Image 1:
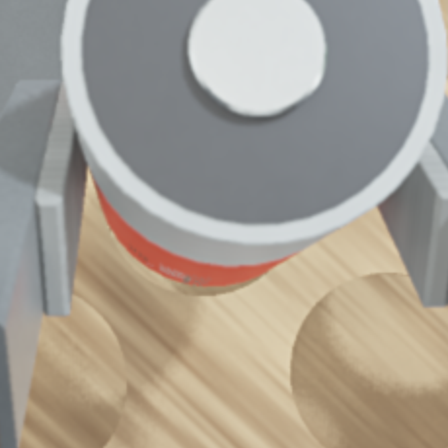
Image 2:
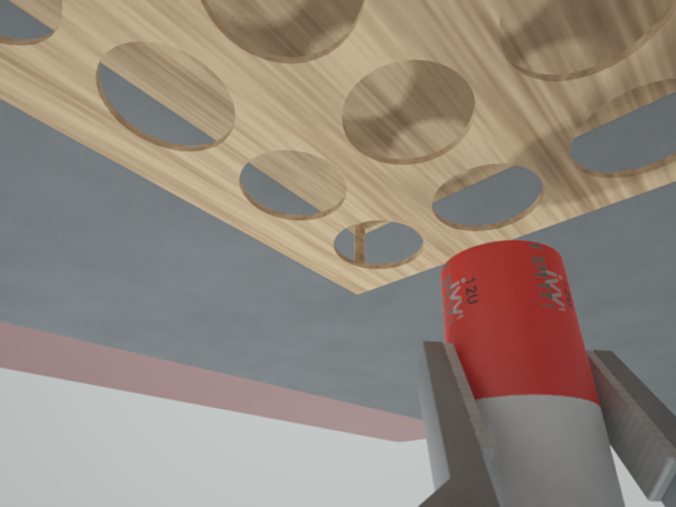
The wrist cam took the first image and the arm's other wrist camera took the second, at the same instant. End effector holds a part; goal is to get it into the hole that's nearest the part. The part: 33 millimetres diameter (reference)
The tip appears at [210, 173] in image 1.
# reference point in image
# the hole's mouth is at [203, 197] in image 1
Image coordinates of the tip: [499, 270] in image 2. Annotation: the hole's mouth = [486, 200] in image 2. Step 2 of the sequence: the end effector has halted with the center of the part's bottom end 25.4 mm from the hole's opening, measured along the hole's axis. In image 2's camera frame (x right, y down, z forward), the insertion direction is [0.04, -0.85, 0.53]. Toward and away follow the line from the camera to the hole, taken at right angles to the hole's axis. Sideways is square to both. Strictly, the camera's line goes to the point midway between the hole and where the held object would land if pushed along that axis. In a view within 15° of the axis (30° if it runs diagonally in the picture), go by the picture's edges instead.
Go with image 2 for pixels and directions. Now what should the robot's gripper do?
It's lined up and straight, so push it straight in.
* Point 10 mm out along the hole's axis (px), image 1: [206, 188]
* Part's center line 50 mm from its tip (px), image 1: [244, 84]
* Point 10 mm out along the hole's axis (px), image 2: [490, 226]
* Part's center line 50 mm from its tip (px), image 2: [530, 464]
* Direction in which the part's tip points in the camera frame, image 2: [0.05, -0.85, 0.52]
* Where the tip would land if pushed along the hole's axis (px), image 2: [487, 200]
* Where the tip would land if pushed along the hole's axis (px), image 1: [201, 198]
